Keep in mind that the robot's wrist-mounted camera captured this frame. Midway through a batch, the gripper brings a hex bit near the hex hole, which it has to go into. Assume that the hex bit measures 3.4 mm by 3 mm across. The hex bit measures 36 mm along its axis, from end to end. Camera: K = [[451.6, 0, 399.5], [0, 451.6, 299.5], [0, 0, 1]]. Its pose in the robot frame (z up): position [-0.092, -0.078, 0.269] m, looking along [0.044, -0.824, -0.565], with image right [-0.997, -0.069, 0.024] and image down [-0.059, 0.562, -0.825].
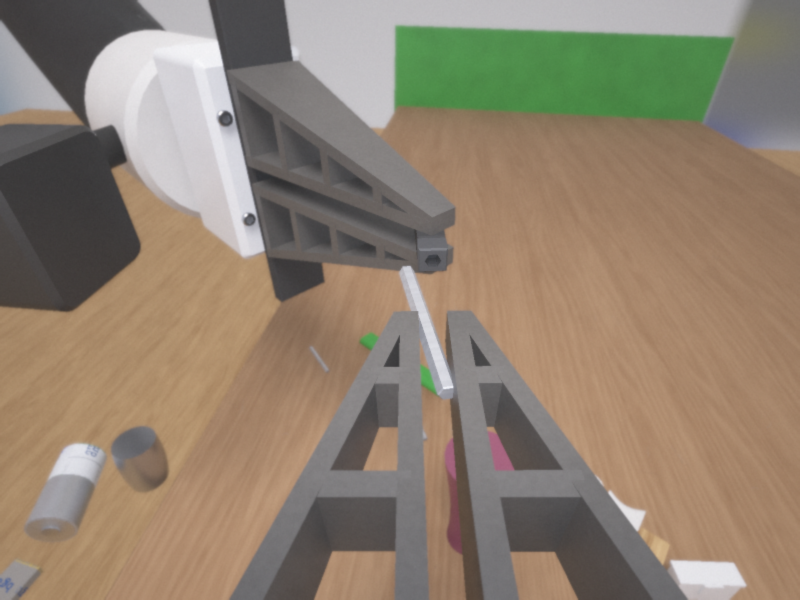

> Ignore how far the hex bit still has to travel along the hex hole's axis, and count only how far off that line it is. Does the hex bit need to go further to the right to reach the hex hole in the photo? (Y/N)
Y
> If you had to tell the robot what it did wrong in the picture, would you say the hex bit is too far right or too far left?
I'd say it's too far left.
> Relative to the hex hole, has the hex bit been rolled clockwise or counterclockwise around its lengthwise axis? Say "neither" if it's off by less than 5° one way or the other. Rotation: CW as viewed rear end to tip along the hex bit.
neither
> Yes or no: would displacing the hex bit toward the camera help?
Yes
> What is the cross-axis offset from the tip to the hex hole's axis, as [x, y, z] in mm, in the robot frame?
[-5.9, -0.4, 2.6]
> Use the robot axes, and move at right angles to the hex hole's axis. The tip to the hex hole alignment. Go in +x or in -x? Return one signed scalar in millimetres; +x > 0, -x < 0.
-5.9
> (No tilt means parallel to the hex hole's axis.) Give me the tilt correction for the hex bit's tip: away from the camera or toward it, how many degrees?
Away from the camera, 3°
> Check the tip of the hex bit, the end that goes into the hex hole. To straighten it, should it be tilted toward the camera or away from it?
Away from it
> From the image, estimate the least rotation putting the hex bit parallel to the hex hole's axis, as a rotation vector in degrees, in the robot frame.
[1, 0, -9]
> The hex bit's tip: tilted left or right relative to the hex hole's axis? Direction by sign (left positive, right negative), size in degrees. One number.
9
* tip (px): (406, 271)
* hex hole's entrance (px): (433, 261)
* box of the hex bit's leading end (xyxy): [399, 265, 413, 277]
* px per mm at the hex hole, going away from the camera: 3.9
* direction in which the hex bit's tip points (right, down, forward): [-0.17, -0.60, 0.78]
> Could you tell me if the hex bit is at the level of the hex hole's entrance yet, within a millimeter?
yes
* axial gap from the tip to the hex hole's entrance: 0.4 mm
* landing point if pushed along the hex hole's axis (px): (406, 270)
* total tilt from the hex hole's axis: 9°
